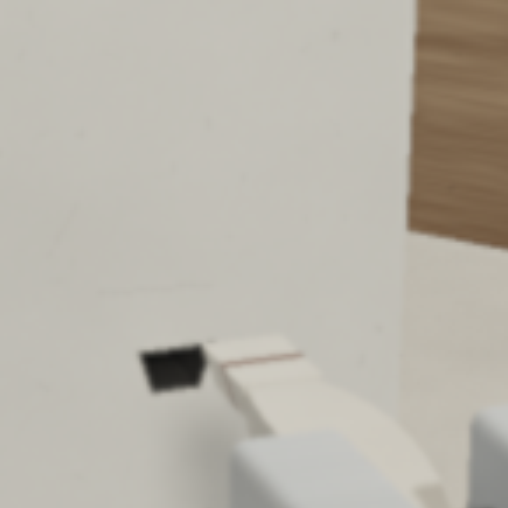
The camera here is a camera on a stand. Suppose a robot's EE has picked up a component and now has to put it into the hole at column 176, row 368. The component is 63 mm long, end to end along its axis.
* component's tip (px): (240, 360)
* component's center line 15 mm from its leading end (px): (295, 416)
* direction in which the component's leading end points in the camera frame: [-0.31, -0.39, 0.86]
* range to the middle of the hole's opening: 28.3 cm
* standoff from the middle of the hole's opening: 17.7 mm
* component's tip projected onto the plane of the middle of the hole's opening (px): (178, 296)
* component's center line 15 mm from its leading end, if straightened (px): (298, 421)

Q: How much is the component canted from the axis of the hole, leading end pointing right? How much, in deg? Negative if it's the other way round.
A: 1.2

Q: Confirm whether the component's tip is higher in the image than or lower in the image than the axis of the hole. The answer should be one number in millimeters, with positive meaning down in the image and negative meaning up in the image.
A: -7.9

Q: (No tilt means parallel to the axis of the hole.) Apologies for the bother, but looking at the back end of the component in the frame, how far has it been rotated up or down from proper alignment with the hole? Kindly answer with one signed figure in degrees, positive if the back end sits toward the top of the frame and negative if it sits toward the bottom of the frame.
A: +1.9°

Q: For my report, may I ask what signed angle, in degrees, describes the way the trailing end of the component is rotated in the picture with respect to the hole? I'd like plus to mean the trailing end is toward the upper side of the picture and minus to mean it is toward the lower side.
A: +1.9°
